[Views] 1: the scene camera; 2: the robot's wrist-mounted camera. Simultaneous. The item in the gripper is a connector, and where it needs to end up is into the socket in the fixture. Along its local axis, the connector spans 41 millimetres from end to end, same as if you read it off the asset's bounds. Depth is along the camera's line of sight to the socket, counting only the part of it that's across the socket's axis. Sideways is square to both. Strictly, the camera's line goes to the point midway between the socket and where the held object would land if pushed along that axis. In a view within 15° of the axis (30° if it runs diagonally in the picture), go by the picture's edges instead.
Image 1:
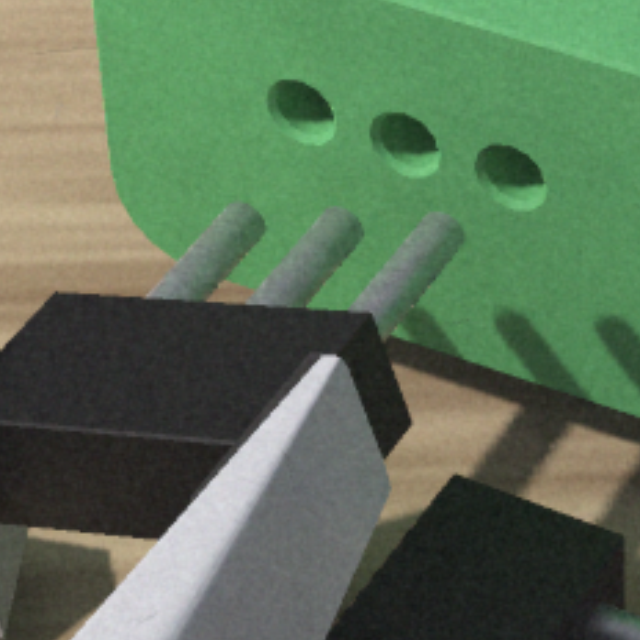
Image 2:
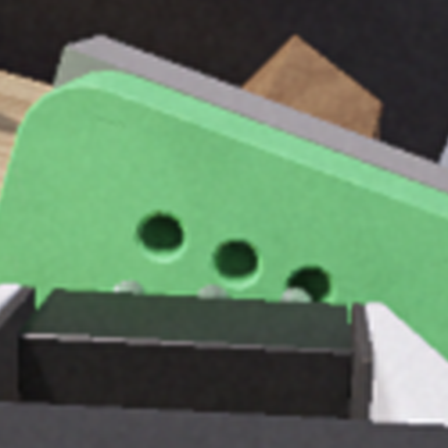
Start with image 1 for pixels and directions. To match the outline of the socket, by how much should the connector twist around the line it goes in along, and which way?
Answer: Clockwise, 17°.

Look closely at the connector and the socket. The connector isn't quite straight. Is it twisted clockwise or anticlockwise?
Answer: anticlockwise

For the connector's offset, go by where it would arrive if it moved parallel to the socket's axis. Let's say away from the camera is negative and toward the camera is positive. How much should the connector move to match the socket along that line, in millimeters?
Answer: +4.3 mm

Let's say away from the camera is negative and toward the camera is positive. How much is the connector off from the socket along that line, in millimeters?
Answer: -4.3 mm
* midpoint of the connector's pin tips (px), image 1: (343, 225)
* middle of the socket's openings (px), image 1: (405, 144)
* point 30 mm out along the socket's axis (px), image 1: (250, 324)
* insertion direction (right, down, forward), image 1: [0.39, -0.53, 0.75]
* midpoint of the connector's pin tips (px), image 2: (212, 300)
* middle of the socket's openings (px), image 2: (236, 263)
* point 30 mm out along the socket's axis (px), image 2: (223, 319)
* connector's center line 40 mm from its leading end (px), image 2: (185, 395)
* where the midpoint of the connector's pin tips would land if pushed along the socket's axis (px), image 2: (217, 283)
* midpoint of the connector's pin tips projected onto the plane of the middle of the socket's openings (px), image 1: (391, 169)

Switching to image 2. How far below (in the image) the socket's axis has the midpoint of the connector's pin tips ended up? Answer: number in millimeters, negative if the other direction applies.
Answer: +3.0

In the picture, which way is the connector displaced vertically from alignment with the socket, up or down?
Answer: Down
